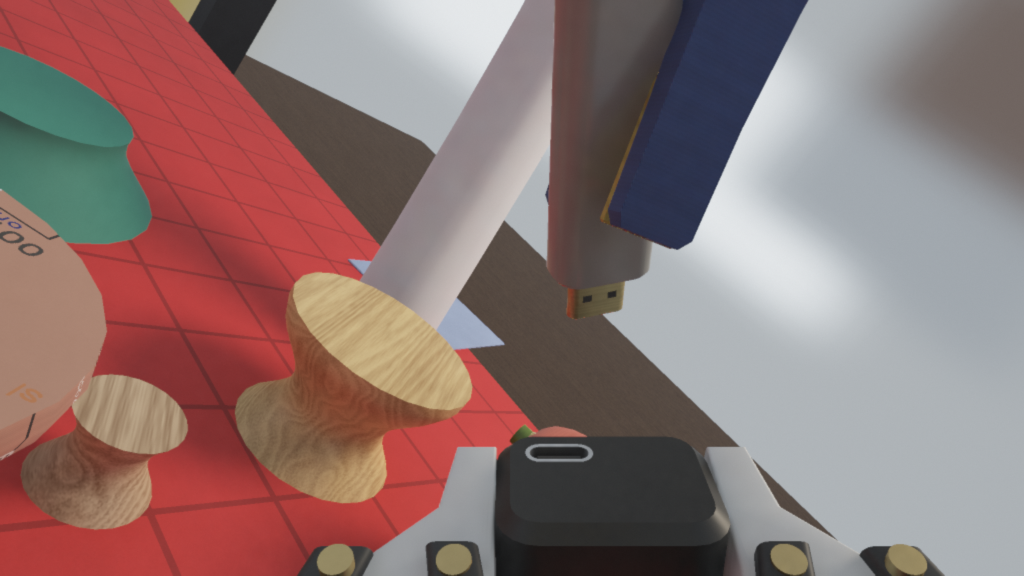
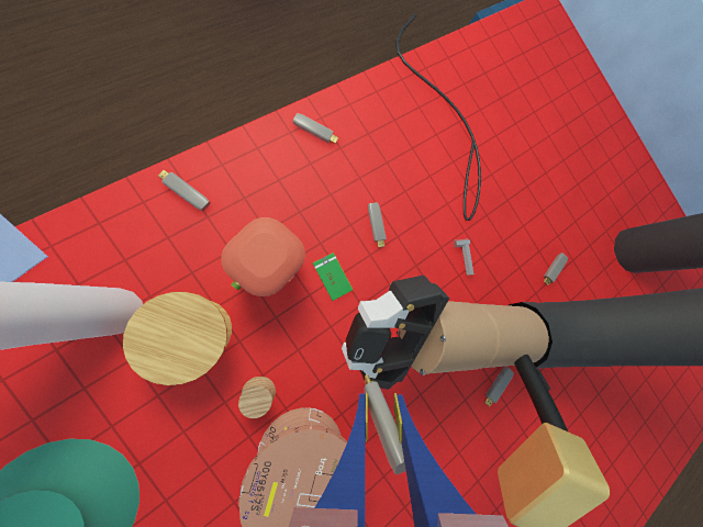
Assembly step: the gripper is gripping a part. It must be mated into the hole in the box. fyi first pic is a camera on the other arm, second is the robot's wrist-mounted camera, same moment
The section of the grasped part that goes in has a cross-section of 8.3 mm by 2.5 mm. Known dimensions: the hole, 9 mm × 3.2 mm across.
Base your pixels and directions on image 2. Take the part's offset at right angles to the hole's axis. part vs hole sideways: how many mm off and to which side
1.7 mm, right
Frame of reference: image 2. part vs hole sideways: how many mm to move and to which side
1.7 mm, left
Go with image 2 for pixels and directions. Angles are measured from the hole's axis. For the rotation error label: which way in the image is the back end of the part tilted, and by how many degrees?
Right, 10°
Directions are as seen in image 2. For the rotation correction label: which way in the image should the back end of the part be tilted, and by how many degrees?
Left, 10°
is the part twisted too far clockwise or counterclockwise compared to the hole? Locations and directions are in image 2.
counterclockwise
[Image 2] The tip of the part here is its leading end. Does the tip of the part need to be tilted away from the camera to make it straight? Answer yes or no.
yes
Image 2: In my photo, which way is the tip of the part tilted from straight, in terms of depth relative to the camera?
Toward the camera
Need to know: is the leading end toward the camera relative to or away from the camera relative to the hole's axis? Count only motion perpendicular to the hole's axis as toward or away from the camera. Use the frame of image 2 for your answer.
Toward
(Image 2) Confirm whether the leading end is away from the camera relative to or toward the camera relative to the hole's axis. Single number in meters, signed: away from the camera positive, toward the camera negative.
-0.0041
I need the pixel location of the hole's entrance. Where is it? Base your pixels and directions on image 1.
(559, 453)
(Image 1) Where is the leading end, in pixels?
(594, 311)
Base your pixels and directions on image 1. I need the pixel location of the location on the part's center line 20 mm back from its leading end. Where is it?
(604, 181)
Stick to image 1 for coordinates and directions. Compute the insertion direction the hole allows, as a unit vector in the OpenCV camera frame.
[0.00, 0.92, 0.38]
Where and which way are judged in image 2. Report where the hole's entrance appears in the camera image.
(358, 354)
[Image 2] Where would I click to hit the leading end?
(366, 378)
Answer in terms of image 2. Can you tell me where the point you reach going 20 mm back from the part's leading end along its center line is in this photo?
(379, 409)
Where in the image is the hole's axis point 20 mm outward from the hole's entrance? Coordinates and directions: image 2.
(363, 378)
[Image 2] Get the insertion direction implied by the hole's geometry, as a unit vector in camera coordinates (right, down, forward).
[-0.14, -0.50, 0.86]
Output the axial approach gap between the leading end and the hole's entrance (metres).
0.0236
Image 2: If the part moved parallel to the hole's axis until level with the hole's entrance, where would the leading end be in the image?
(360, 349)
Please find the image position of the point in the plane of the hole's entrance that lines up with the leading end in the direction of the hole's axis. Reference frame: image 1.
(587, 452)
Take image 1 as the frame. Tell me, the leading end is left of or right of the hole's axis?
Right
